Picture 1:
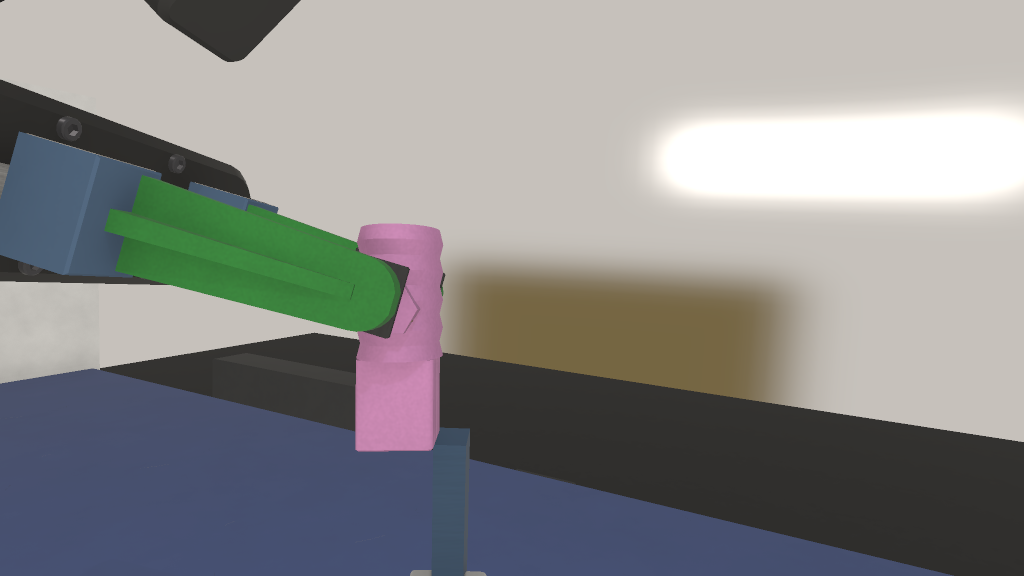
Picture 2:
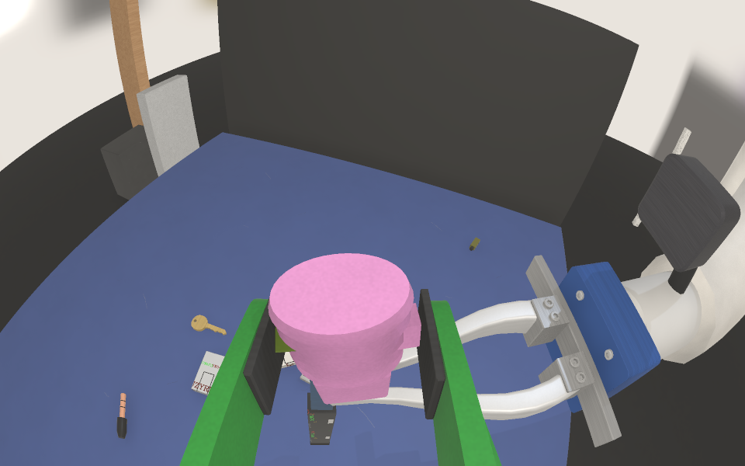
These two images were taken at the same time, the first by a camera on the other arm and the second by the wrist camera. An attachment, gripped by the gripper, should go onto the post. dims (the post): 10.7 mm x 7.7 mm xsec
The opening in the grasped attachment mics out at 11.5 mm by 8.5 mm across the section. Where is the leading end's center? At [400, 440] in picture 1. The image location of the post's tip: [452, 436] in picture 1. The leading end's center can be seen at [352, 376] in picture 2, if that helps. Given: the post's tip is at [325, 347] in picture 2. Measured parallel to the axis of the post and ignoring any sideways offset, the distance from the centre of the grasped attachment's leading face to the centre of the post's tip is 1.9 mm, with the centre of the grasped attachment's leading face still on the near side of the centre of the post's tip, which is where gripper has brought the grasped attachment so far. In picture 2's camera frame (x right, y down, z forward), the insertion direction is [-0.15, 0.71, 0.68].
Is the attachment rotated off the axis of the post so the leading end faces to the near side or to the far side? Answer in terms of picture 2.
Far side
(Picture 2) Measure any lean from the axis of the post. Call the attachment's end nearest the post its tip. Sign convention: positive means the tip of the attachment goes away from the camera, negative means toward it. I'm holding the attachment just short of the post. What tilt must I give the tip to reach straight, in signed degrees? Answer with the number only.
-3
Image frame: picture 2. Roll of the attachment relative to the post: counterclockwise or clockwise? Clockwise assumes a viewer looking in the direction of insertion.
Counterclockwise
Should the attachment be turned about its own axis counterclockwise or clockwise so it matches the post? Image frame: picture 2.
Clockwise
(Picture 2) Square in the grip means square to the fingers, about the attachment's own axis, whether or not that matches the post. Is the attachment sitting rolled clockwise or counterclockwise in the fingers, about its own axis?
Counterclockwise
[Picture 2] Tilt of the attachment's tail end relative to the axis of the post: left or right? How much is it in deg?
8° left
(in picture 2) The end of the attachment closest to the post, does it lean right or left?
It leans right.
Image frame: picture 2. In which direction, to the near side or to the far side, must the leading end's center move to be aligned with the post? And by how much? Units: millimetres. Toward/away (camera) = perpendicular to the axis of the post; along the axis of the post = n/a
9 mm to the far side
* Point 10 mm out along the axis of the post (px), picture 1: [453, 396]
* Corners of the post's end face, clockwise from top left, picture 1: [439, 427], [470, 428], [466, 445], [433, 444]
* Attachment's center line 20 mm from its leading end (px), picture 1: [400, 352]
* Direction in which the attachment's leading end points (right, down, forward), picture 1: [0.00, 1.00, -0.01]
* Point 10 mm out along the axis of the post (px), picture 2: [326, 332]
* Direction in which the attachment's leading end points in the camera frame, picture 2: [0.00, 0.69, 0.72]
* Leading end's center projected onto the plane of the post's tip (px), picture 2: [352, 378]
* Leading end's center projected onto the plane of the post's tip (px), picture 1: [400, 448]
